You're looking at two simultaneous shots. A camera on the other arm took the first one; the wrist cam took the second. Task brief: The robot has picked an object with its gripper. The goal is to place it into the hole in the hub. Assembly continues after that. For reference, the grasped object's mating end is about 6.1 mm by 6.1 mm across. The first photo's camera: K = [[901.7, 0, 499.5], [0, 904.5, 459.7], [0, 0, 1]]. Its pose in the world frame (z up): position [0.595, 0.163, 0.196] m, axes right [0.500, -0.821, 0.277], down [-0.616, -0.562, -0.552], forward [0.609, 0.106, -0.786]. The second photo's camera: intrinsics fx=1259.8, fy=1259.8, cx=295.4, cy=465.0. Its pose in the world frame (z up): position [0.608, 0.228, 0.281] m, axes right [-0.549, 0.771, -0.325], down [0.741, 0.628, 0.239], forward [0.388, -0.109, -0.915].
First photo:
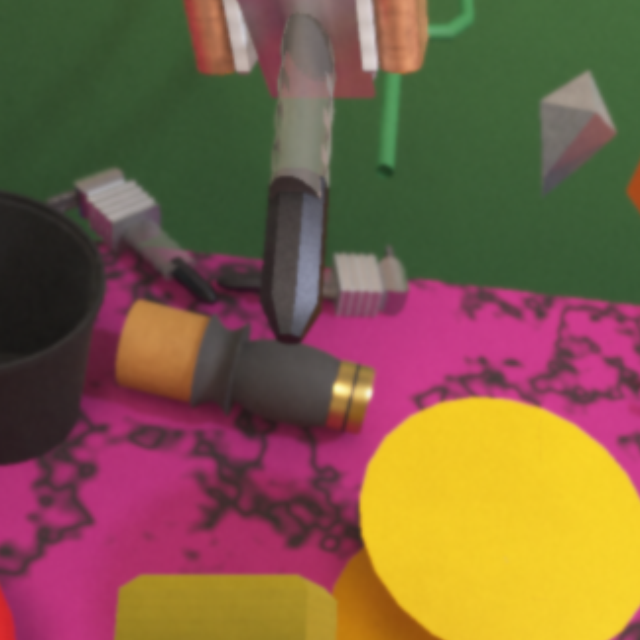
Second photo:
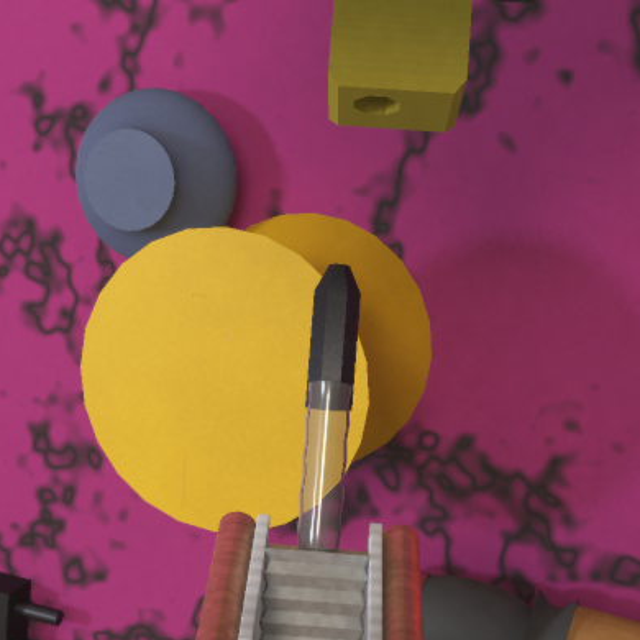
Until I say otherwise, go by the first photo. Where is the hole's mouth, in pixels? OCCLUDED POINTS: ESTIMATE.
x=258, y=580

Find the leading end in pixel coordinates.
x=288, y=339

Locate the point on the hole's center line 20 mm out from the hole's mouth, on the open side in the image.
x=268, y=397

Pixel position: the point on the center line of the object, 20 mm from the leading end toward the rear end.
x=300, y=174

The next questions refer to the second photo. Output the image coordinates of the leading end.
x=339, y=265

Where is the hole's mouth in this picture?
x=376, y=105

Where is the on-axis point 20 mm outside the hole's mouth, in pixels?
x=366, y=247

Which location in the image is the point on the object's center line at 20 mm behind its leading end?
x=327, y=418

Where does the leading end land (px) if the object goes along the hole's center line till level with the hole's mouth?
x=353, y=85

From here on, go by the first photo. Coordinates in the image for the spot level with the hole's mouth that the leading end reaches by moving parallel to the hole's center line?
x=275, y=574

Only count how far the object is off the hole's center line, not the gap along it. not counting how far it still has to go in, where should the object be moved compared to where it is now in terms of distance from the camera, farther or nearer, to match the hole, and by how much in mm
farther, 6.8 mm

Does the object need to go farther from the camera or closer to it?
Farther from the camera, by 6.8 mm.

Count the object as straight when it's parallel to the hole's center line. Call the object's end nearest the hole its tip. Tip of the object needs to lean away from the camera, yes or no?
Yes

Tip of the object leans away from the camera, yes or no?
No
